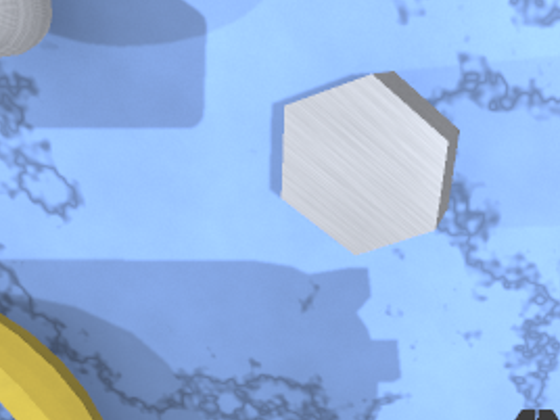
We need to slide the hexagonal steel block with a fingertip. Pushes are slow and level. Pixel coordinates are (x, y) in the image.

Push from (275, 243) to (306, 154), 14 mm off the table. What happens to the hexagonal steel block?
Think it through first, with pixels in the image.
In the image, it goes mostly up.
The center of mass is at (374, 162).
The push's line passes left of the center of mass.
Pushing up, left of the center of mass, turns it clockwise.
Answer: It slides, and turns clockwise by about 25° (seen from above).
